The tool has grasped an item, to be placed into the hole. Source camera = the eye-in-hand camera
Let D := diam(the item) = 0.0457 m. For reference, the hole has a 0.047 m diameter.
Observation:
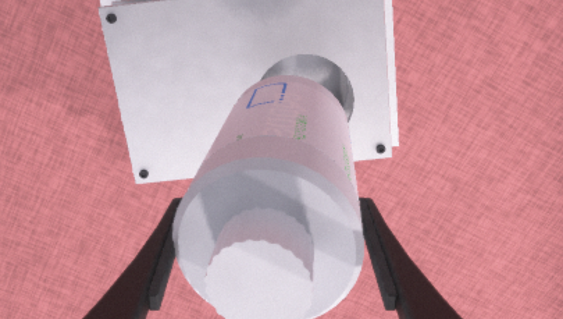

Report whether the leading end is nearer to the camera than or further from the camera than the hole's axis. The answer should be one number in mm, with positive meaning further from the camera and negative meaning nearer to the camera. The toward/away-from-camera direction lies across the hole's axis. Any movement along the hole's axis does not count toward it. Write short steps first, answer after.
Leading end at x=288, y=131, hole at x=304, y=102
Gap along the axis ≈ 43.2 mm
Pushed straight in, it lands at x=285, y=95
Its miss has a component of 9.8 px nearer to the camera
Scale that way ≈ 2.02 px/mm
Offset = 9.8 / 2.02 = 4.9 mm
Answer: -4.9

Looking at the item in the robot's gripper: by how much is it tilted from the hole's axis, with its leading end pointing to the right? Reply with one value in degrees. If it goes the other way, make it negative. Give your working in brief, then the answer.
Leading end at x=288, y=131
50 mm back along its center line: x=275, y=200
If it were straight, that would be at x=294, y=201
The difference has a component of 18.9 px to the left
At about 3.6 px/mm, that's 18.9 / 3.6 = 5.2 mm
Its rear end leans asin(5.2 / 50) = 6° that way, so its leading end points to the right
Answer: 6

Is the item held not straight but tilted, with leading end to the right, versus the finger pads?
Yes

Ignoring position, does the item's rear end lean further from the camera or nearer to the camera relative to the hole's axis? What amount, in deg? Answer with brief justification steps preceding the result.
Leading end at x=288, y=131
50 mm back along its center line: x=275, y=200
If it were straight, that would be at x=294, y=201
The difference has a component of 3.0 px nearer to the camera
At about 3.22 px/mm, that's 3.0 / 3.22 = 0.9 mm
Its rear end leans asin(0.9 / 50) = 1° that way, so its leading end points further from the camera
Answer: Nearer, 1°

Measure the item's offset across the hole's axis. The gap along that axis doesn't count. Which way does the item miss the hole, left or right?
left

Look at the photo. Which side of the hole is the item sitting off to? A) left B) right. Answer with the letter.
A

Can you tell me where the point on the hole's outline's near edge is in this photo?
x=297, y=54

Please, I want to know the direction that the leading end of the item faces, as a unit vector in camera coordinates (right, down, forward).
[0.11, -0.26, 0.96]

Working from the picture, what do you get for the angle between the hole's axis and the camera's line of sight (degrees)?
20°

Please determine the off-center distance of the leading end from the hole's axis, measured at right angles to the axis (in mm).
9.7 mm
